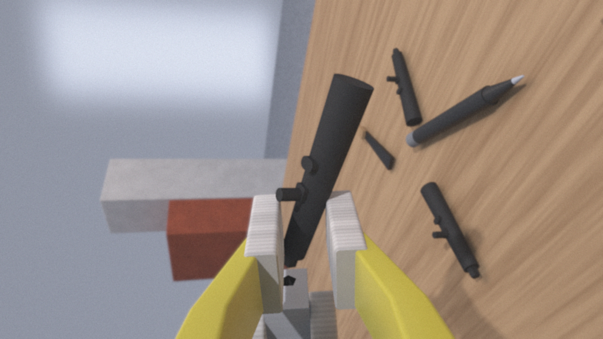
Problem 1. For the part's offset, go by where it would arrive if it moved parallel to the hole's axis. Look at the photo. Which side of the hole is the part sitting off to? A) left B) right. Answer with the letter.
B
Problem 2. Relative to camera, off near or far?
Far
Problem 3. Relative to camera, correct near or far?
Near
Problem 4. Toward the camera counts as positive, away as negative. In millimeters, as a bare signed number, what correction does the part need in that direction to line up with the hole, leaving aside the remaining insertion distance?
2.7
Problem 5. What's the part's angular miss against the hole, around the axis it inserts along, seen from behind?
27.9 degrees counterclockwise
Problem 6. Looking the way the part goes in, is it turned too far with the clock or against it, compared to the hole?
Against it
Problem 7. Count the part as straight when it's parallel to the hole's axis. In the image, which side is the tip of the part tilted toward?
Left
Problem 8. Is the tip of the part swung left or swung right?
It's swung left.
